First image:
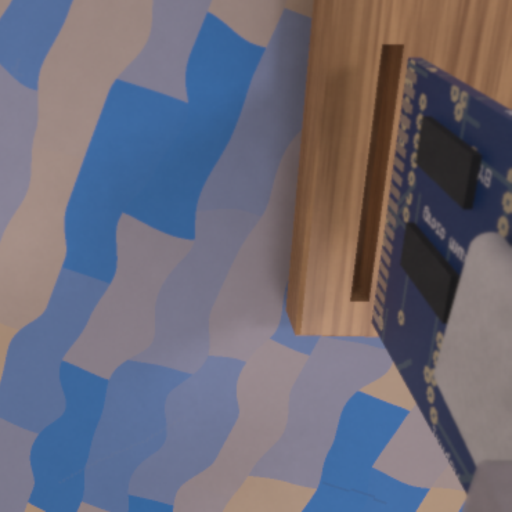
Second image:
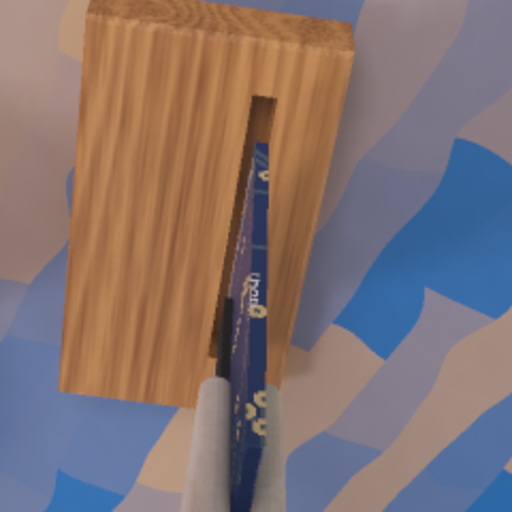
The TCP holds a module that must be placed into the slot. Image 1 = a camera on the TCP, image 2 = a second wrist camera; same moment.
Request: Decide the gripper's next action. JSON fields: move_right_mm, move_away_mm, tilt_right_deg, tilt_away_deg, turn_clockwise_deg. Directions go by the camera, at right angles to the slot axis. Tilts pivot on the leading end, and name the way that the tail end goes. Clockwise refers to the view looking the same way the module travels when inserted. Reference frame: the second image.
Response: {"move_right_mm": 0.1, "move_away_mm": -0.7, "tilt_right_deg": 0, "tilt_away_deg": 0, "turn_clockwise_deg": 0}
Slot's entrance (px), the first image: (375, 181)
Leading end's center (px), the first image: (394, 198)
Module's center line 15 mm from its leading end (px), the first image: (434, 246)
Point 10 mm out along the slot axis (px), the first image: (397, 208)
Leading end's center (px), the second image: (236, 280)
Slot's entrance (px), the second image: (239, 238)
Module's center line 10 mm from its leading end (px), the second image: (234, 332)
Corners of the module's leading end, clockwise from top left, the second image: (254, 141), (268, 143), (221, 398), (209, 397)
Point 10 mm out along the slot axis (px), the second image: (237, 285)
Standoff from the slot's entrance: 8.2 mm
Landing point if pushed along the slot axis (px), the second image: (238, 242)
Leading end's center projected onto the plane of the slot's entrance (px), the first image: (375, 177)
